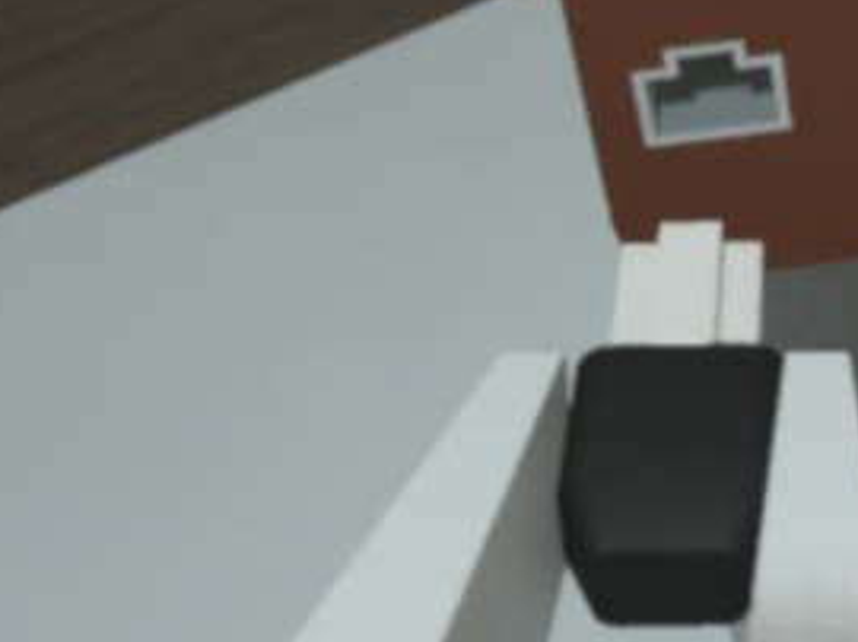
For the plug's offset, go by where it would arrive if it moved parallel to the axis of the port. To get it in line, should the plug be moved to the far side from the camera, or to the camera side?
To the far side from the camera, 0.9 mm.
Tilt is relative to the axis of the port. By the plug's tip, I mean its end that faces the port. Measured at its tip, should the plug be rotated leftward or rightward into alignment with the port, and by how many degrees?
Leftward, 5°
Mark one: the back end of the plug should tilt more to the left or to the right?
right
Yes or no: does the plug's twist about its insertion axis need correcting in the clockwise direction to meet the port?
No
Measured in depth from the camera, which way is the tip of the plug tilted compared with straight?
Away from the camera
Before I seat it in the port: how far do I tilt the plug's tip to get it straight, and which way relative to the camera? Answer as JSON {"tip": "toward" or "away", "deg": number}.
{"tip": "toward", "deg": 4}
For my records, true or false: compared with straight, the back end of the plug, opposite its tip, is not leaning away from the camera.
True
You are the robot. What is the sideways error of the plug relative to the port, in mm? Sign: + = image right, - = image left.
-2.3 mm
